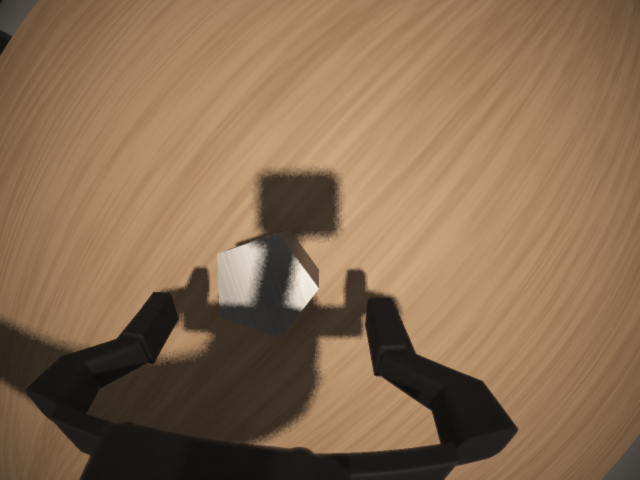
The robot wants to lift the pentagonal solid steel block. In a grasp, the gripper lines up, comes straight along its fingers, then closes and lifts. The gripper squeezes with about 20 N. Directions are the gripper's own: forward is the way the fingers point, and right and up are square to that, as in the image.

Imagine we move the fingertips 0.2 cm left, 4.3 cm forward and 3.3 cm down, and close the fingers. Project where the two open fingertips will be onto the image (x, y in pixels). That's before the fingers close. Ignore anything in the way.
[213, 308] and [347, 311]

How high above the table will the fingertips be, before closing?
0.4 cm

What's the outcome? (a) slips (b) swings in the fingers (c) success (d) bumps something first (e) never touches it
a
